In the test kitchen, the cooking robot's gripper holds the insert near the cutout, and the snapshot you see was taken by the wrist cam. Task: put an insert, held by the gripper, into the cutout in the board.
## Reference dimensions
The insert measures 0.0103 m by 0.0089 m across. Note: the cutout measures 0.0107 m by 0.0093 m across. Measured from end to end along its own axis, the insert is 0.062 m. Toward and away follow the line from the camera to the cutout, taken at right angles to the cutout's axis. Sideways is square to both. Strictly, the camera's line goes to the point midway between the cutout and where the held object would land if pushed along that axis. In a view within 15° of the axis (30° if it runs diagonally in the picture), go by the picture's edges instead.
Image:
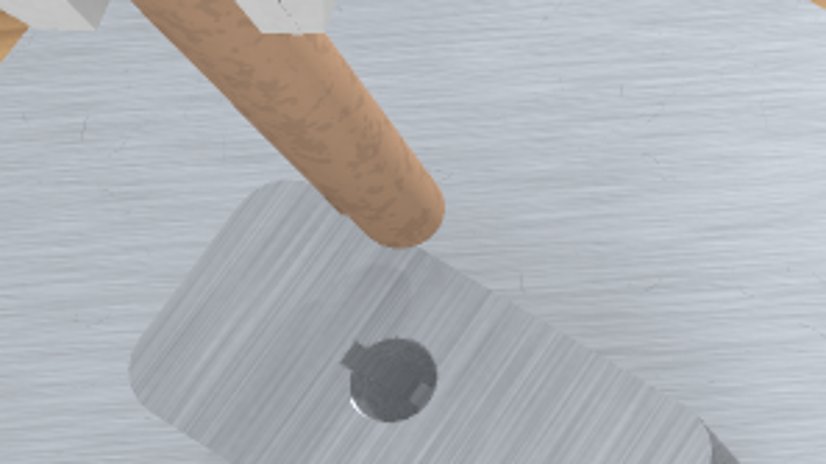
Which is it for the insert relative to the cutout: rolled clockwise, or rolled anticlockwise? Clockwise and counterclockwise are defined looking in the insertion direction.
Anticlockwise

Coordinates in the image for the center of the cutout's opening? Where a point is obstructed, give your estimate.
(392, 379)

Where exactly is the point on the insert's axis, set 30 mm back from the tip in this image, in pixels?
(280, 66)

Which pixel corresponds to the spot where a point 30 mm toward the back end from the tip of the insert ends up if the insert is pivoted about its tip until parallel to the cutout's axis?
(234, 60)

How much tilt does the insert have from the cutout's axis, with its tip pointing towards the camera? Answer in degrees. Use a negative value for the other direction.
-6

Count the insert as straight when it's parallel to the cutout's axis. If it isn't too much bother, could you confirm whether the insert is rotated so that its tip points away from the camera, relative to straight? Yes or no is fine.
Yes

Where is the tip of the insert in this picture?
(401, 209)

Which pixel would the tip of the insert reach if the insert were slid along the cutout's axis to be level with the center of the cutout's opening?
(421, 227)

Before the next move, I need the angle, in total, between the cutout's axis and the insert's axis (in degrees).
7 degrees
